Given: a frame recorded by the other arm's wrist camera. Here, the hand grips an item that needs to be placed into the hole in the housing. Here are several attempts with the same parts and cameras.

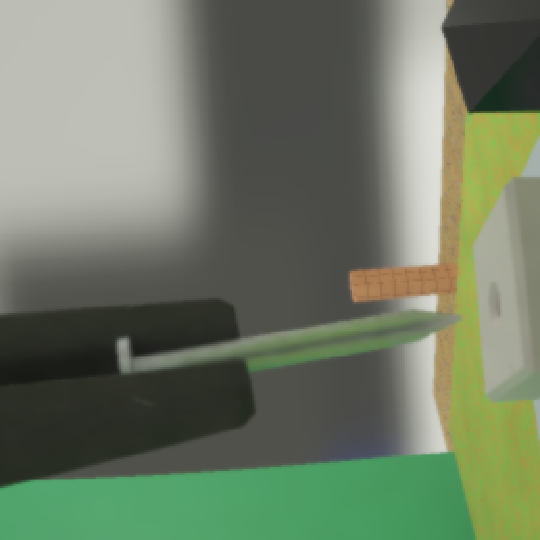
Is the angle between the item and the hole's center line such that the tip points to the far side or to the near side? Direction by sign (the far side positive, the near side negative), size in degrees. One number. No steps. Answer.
8
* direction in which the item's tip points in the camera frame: [0.96, -0.16, 0.24]
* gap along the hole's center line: 4.1 mm

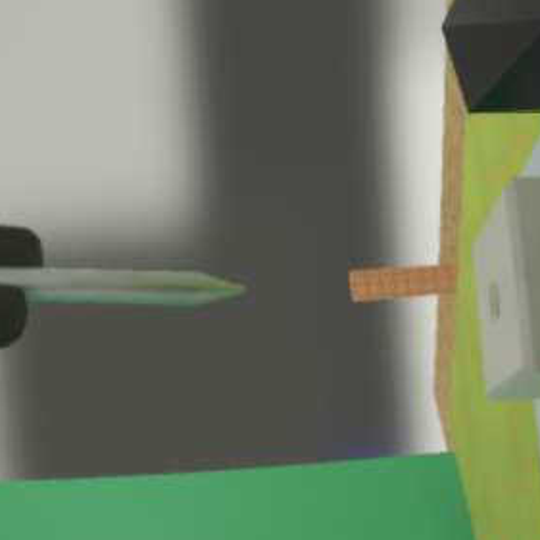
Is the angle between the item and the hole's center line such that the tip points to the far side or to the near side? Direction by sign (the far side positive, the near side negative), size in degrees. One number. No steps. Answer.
4
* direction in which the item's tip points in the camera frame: [0.99, 0.03, 0.16]
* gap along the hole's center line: 27.2 mm

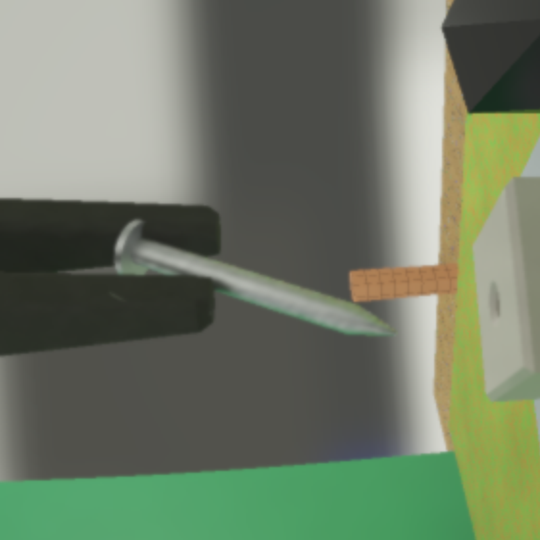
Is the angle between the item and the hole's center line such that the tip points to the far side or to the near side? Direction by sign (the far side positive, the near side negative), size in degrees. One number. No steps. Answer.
-21
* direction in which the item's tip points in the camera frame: [0.92, 0.28, -0.27]
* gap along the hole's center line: 11.0 mm
